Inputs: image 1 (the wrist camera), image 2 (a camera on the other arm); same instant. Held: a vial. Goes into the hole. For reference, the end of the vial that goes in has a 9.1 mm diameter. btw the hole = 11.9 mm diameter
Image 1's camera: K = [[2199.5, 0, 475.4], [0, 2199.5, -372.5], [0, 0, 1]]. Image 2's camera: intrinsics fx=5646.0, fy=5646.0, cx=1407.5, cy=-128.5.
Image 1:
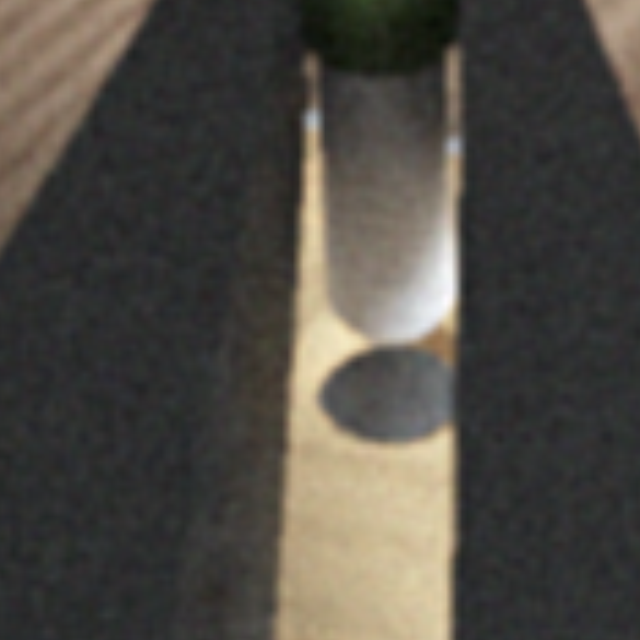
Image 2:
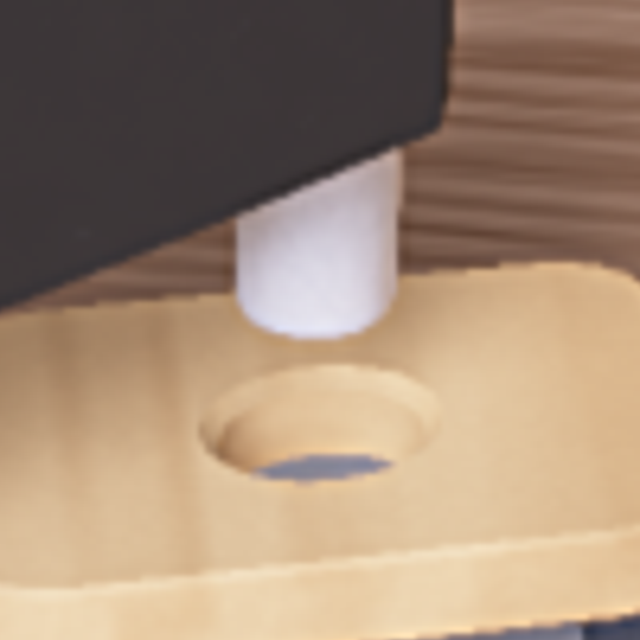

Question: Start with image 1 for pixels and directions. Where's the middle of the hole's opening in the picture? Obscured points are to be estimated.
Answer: (390, 365)
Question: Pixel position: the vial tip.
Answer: (388, 298)
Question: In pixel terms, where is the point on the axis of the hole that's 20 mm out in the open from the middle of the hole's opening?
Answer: (386, 183)
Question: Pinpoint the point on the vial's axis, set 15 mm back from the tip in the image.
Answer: (384, 143)
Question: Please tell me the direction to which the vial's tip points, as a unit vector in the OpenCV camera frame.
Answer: [0.00, 0.86, 0.51]
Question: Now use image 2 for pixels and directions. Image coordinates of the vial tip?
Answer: (315, 305)
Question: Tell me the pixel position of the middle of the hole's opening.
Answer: (321, 422)
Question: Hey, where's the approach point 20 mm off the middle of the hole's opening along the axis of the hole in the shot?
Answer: (304, 111)
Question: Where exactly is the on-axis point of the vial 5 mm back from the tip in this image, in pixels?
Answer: (317, 226)
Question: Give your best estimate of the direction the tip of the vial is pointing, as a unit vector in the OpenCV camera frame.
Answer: [-0.09, 0.93, 0.35]
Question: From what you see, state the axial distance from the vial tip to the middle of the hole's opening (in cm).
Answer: 0.8
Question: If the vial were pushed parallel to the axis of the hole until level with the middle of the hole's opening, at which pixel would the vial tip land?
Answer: (321, 422)
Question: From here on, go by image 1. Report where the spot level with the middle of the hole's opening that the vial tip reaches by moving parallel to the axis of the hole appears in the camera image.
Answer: (390, 365)
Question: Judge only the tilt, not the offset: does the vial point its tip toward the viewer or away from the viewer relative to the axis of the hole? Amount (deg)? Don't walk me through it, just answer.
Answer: 4.6° toward
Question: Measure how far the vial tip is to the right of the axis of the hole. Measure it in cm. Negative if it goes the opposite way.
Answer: 0.0
